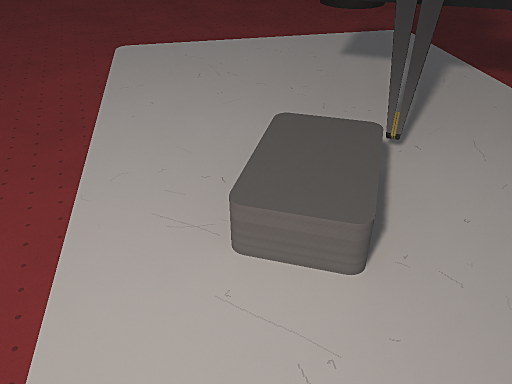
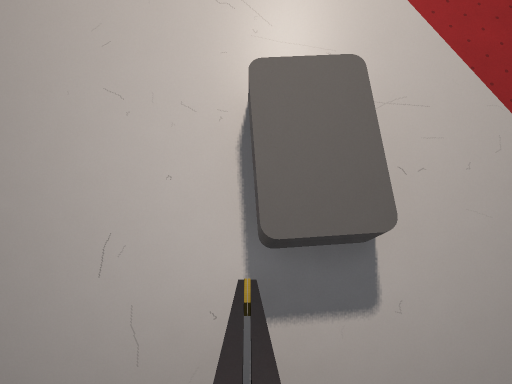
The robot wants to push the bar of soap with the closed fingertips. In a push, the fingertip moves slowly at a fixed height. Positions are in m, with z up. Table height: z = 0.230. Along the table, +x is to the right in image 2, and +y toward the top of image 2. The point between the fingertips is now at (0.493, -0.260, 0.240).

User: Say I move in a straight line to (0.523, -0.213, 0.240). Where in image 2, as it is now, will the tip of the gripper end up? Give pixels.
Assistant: (311, 183)

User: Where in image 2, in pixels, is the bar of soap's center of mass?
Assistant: (312, 149)

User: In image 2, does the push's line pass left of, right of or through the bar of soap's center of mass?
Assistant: Right of it

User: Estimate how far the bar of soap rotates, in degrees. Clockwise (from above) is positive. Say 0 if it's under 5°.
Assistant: -7
